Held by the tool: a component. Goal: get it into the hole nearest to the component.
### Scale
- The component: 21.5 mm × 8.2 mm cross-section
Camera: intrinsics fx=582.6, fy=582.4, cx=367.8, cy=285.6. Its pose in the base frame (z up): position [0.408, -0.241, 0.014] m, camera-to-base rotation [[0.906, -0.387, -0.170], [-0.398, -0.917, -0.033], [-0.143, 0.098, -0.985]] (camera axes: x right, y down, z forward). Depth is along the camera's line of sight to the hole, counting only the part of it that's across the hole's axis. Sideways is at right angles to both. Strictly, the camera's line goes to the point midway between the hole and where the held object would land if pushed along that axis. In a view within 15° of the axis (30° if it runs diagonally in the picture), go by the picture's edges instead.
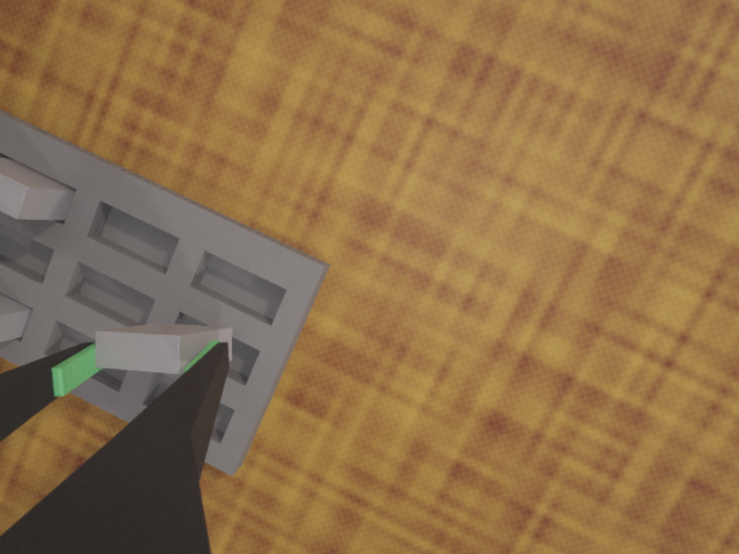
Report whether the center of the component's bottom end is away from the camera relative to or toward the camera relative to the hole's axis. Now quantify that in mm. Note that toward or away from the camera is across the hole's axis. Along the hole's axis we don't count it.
Away, 3 mm

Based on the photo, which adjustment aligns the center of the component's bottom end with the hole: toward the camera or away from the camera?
Toward

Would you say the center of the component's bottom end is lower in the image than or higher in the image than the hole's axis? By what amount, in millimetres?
Higher, 4 mm

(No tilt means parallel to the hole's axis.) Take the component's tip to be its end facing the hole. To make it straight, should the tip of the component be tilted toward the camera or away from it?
The tip should be tilted 5.7° away from the camera.

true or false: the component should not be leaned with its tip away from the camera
false

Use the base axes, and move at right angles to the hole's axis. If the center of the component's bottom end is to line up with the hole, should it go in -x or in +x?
+x

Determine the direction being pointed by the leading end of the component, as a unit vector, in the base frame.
[0.10, -0.13, -0.99]

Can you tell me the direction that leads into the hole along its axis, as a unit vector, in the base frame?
[0.00, 0.00, -1.00]

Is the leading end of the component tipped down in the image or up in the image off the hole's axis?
Down

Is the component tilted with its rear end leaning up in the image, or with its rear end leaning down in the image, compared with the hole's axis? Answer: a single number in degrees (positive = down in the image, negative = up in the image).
-7.9

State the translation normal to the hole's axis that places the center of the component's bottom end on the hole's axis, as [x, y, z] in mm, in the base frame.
[2.7, -3.5, 0.0]

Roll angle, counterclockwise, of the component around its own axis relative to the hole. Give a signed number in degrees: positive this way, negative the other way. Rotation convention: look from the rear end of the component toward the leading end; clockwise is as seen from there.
24.1

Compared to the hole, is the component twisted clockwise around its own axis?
No

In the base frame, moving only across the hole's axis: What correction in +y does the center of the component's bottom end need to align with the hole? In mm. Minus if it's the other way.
-4
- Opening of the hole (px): (212, 348)
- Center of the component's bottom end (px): (194, 341)
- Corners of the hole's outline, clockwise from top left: (179, 311), (260, 350), (245, 385), (165, 346)
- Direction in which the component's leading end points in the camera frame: [0.29, -0.01, 0.96]
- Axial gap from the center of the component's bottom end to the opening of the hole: 2 mm
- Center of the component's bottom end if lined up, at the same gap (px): (209, 350)
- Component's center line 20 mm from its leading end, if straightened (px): (154, 358)
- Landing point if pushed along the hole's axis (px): (197, 339)
